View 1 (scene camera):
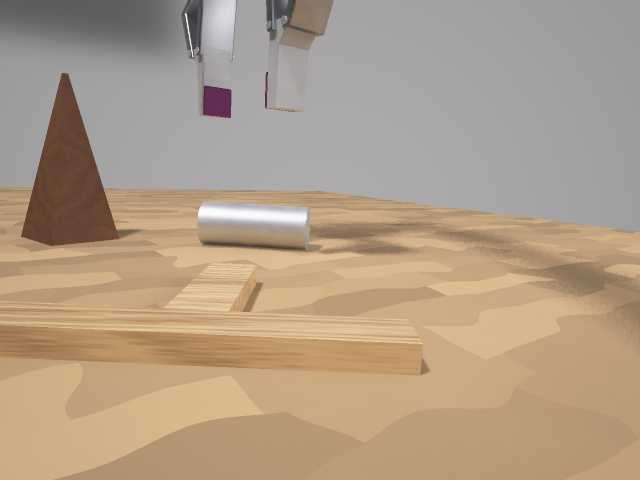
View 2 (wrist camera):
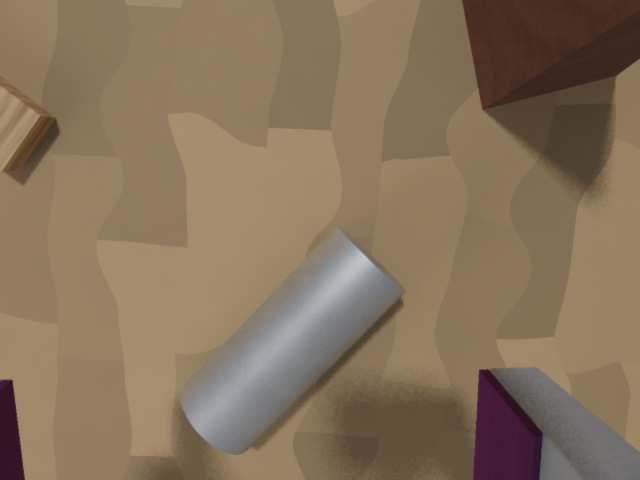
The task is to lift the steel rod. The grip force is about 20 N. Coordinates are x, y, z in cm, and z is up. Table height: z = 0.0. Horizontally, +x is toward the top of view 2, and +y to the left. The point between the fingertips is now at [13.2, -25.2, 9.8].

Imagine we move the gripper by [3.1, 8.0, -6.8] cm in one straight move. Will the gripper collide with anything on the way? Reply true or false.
false

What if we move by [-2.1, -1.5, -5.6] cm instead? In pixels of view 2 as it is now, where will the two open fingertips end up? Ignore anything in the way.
[181, 392] and [456, 386]

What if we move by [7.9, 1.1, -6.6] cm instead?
[80, 51] and [373, 51]

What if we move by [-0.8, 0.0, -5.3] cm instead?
[126, 358] and [411, 353]

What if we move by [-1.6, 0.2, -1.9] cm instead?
[65, 455] and [432, 445]
